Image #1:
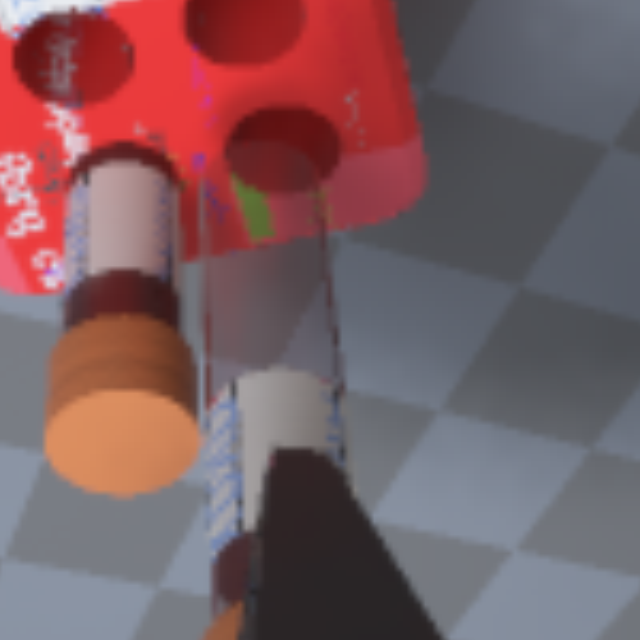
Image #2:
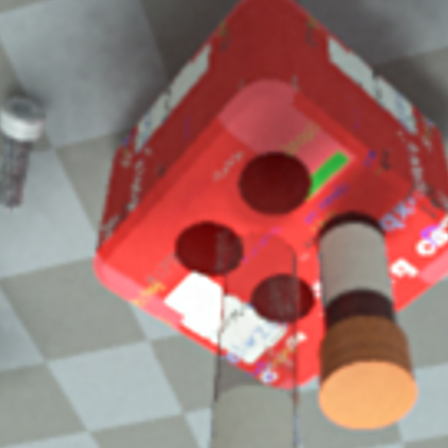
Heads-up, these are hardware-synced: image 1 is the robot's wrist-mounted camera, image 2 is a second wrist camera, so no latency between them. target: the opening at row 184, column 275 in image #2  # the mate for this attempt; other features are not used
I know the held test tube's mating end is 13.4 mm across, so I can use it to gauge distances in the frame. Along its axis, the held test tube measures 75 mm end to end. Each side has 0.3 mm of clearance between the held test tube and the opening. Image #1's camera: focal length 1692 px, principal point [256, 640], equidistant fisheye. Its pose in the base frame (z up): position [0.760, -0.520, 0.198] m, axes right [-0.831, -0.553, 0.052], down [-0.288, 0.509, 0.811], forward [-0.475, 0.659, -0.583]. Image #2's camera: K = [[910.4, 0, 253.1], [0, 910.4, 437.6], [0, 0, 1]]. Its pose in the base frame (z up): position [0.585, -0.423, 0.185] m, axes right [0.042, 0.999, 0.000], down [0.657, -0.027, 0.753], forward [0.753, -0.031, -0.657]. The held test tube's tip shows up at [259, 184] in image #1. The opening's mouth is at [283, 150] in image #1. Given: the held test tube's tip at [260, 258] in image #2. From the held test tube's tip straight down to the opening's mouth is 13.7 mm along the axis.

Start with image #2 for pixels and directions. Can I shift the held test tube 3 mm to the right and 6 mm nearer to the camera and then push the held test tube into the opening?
Yes. It's already straight, so go ahead.
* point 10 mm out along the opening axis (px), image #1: [288, 204]
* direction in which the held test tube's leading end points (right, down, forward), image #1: [-0.04, -0.79, 0.61]
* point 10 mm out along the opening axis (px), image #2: [275, 216]
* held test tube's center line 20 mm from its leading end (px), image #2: [258, 336]
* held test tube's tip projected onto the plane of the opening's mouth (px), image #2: [260, 213]
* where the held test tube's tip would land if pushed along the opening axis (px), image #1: [253, 111]
